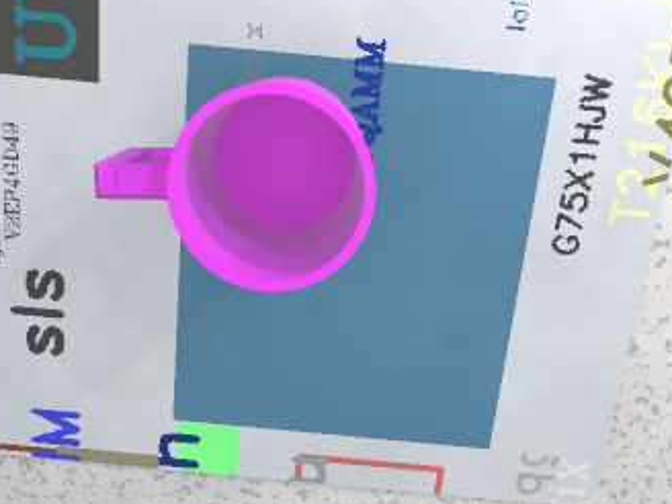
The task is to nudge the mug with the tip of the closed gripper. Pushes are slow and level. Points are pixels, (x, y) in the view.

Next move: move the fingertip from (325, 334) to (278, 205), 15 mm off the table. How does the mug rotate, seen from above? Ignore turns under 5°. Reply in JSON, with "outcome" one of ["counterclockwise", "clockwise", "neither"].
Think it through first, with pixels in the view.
In the view, it goes mostly up.
The center of mass is at (262, 170). Projected to the push's height, it's at (267, 162).
The push's line passes through the center of mass.
Pushing up, through the center of mass, slides it with almost no turn.
Answer: {"outcome": "neither"}
